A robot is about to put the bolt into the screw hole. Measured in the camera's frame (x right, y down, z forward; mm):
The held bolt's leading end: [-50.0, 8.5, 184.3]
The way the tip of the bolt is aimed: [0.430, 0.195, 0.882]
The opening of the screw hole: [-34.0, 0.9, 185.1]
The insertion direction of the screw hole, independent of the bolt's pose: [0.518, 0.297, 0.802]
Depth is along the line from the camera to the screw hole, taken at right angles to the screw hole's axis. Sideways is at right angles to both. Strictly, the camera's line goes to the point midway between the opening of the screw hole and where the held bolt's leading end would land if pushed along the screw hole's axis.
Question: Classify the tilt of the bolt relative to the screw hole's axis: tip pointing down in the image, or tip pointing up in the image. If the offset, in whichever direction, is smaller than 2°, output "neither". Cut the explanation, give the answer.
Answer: Up

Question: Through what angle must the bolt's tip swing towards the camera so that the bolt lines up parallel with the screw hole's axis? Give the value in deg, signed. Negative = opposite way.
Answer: 8.0

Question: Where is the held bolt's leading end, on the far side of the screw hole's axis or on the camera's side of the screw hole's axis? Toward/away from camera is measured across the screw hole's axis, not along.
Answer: Far side

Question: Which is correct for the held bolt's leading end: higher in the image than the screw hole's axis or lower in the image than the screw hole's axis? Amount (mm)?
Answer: 13 mm lower
